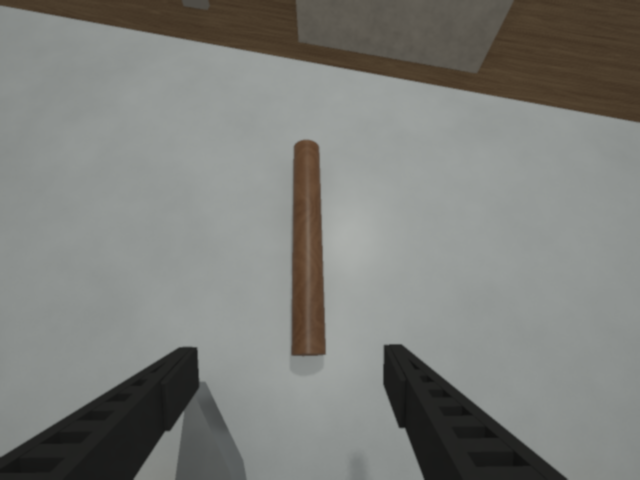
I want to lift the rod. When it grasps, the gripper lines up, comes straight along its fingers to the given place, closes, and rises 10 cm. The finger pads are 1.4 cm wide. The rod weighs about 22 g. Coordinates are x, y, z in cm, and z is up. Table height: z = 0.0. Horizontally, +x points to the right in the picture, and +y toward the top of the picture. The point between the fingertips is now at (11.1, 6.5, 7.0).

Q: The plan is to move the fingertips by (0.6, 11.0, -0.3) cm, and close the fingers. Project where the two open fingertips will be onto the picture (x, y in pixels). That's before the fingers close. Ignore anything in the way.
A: (248, 124) and (374, 122)

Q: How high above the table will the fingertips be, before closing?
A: 6.7 cm

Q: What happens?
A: The fingers miss it, and close on air.

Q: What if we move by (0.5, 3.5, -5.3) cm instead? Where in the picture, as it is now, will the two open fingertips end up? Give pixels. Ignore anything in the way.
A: (253, 301) and (368, 299)

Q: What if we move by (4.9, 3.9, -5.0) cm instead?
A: (335, 292) and (452, 290)

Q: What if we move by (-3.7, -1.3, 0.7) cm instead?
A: (60, 414) and (268, 411)

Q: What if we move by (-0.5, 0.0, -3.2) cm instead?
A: (213, 369) and (357, 368)

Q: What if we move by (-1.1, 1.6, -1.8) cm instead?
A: (195, 326) and (345, 324)

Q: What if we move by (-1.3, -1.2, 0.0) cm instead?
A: (151, 407) and (344, 404)
